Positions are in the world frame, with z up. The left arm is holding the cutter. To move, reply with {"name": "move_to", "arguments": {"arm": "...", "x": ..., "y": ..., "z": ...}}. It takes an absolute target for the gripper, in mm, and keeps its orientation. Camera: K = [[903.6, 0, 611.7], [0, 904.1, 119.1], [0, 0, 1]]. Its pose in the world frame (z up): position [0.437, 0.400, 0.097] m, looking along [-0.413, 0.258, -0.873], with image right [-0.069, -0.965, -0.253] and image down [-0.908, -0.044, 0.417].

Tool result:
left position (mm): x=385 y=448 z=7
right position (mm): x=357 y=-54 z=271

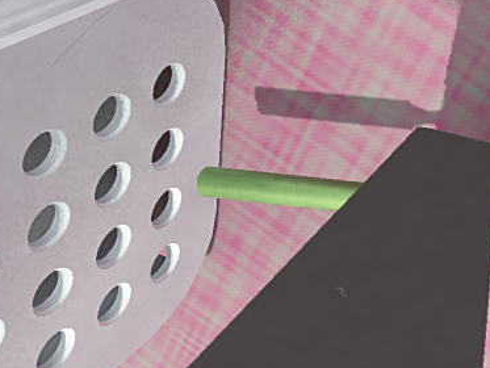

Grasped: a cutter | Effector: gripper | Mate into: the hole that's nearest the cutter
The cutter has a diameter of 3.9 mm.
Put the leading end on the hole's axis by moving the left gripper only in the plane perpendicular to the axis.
{"name": "move_to", "arguments": {"arm": "left", "x": 386, "y": 448, "z": 5}}
